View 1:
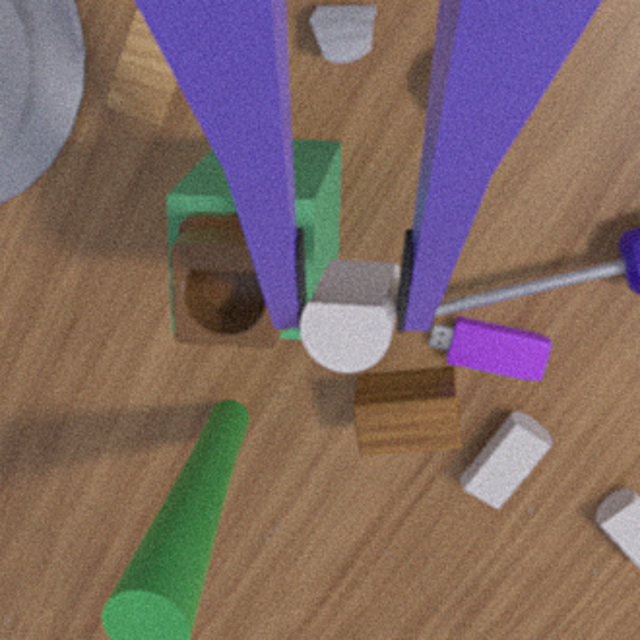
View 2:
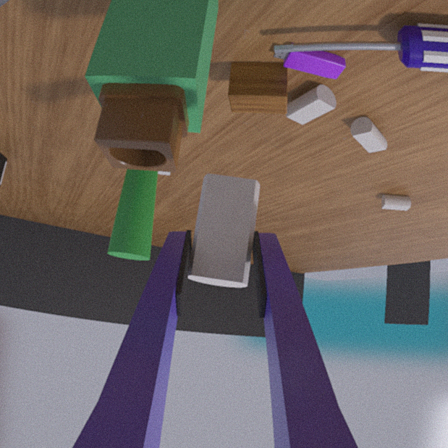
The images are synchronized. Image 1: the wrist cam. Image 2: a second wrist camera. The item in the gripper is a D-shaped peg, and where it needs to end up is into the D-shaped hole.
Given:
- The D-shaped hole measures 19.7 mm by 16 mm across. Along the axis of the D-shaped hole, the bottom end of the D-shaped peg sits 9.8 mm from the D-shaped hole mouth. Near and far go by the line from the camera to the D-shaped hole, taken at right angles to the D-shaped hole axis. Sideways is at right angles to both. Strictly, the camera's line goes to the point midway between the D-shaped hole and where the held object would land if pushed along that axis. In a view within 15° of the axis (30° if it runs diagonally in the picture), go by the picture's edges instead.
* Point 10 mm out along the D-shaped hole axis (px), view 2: (132, 183)
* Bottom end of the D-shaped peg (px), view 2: (231, 183)
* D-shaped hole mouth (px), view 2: (137, 156)
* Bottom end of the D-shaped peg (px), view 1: (363, 283)
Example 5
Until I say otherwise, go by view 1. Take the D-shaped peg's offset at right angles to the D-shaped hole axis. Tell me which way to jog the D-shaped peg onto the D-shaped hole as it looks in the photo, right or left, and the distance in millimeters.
Left, 28.0 millimeters
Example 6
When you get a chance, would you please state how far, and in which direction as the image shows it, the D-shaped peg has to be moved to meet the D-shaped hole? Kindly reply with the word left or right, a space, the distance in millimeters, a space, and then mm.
left 28.0 mm
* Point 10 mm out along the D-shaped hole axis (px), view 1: (215, 312)
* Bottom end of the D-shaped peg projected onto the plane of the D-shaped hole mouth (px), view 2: (234, 154)
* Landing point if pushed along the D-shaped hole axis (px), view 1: (366, 268)
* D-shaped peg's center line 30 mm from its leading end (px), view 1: (345, 329)
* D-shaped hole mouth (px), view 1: (223, 297)
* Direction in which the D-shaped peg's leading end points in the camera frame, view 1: [0.12, -0.36, 0.92]
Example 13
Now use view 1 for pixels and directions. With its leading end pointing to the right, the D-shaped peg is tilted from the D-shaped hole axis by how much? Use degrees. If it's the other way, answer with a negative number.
3
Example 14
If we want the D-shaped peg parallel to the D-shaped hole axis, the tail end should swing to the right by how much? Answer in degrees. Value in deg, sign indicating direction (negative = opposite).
3
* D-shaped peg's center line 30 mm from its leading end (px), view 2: (217, 280)
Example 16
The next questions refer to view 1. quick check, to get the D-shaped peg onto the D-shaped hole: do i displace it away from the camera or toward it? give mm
away from the camera, 19.6 mm
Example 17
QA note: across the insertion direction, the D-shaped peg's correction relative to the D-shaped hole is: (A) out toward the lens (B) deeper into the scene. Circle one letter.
B
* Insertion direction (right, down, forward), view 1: [0.08, -0.41, 0.91]
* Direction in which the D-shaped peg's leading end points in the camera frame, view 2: [0.15, -0.96, 0.24]
